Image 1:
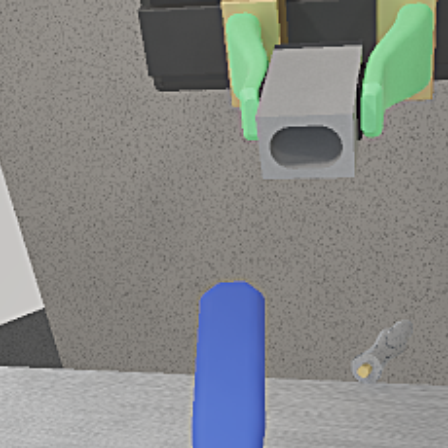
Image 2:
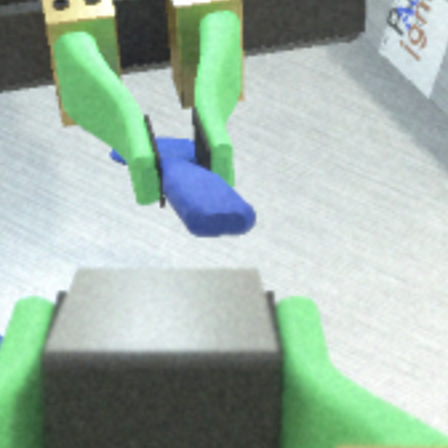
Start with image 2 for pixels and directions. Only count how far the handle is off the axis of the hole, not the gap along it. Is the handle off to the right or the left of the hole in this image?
The right
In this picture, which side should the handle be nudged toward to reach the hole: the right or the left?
It should be nudged toward the left.
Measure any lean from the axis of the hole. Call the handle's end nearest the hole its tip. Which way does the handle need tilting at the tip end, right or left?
Left
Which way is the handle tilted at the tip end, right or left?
Right
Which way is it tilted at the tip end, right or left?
right
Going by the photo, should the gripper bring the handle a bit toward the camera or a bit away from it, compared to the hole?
A bit away from the camera, 2.3 mm.
